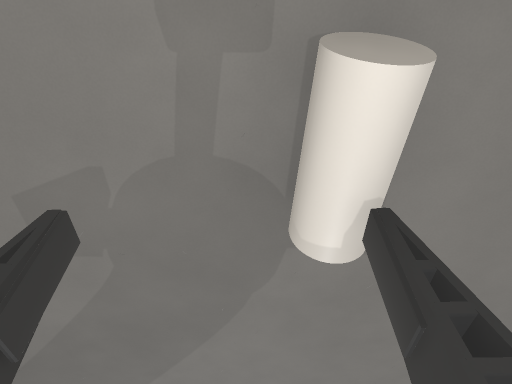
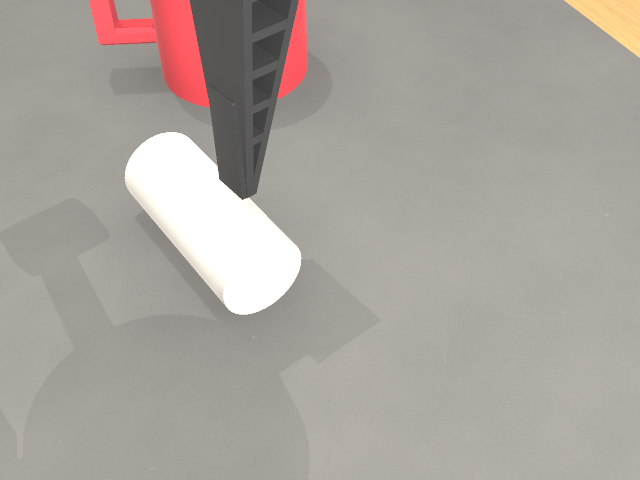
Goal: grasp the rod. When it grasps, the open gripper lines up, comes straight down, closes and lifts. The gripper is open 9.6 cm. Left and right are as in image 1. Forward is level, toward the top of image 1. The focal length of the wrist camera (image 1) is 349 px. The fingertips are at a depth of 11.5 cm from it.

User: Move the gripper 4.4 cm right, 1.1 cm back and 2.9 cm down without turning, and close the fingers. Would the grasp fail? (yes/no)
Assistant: no

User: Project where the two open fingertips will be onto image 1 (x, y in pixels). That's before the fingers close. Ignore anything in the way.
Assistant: (217, 196) and (447, 194)

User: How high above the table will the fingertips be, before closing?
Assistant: 0.9 cm
